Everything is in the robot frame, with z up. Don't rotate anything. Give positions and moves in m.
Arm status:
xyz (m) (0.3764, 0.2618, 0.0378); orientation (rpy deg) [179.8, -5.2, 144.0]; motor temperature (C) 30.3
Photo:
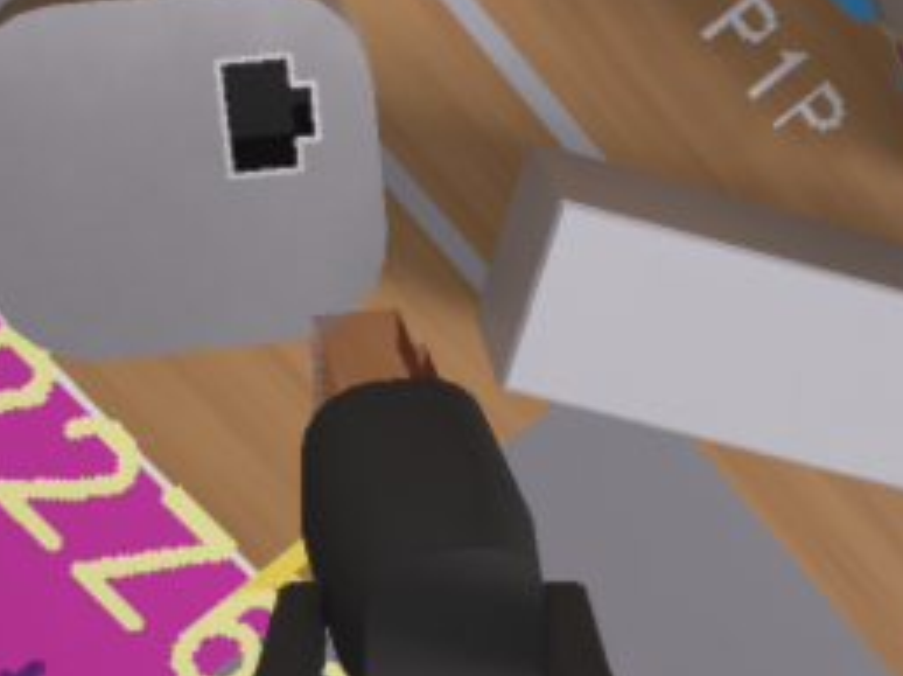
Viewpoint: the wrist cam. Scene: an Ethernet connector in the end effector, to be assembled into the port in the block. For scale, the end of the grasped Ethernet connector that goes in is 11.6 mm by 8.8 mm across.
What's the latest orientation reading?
[179.8, -5.2, 144.0]
